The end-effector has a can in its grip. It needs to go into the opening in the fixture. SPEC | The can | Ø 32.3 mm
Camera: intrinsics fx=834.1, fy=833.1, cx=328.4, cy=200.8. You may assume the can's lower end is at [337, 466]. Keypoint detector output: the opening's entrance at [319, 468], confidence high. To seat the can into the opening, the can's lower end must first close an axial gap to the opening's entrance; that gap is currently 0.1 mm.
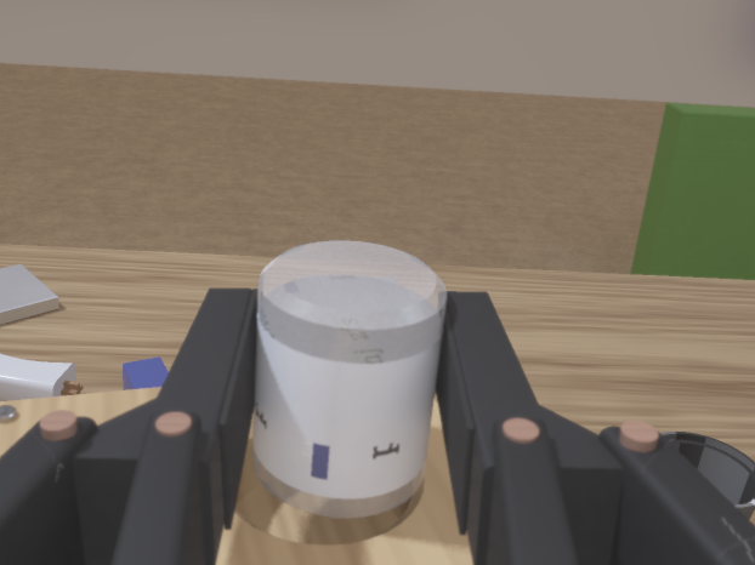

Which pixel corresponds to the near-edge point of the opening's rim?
[313, 535]

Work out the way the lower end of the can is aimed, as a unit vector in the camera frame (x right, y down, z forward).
[-0.07, 0.94, 0.35]

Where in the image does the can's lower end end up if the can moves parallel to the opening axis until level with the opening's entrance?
[337, 466]

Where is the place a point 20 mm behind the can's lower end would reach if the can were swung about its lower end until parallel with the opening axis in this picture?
[345, 374]
